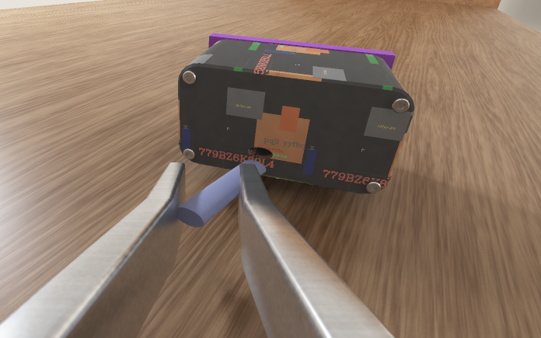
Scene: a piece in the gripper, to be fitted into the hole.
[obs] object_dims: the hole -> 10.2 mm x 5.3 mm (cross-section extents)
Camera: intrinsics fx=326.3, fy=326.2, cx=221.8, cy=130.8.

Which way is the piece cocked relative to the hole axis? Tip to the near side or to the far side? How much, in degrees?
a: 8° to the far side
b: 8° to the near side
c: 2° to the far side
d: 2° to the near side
a
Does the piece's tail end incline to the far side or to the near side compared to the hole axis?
near side
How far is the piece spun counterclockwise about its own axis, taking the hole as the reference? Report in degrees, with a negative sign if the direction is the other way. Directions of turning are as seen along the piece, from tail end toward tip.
+1
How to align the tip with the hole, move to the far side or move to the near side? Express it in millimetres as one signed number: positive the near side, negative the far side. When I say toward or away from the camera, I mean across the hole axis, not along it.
+1
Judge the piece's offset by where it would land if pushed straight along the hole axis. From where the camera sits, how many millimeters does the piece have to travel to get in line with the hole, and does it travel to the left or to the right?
1 mm, to the right
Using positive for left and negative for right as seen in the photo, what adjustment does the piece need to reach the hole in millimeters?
-1 mm
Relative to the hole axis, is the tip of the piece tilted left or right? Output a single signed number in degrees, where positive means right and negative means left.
+17
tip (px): (254, 166)
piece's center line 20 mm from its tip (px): (230, 185)
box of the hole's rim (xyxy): [248, 147, 272, 159]
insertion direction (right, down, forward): [0.24, -0.44, 0.86]
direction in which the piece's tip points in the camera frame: [0.49, -0.22, 0.85]
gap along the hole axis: 9 mm
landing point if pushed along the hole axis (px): (257, 155)
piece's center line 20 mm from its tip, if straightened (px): (244, 198)
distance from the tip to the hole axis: 1 mm
